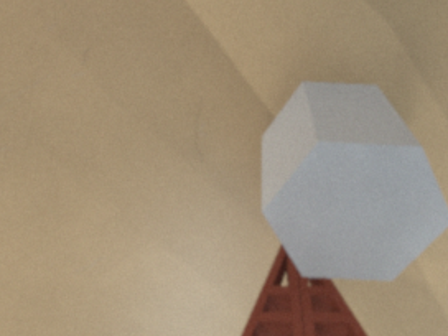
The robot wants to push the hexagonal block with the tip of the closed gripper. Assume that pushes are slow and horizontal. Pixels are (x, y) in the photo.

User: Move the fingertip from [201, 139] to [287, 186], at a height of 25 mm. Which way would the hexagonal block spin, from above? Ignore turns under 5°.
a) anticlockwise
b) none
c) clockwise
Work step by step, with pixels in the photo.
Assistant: In the photo, it goes mostly right.
The center of mass is at [343, 172]. Projected to the push's height, it's at [348, 188].
The push's line passes below the center of mass.
Pushing right, below the center of mass, turns it counterclockwise.
Answer: a
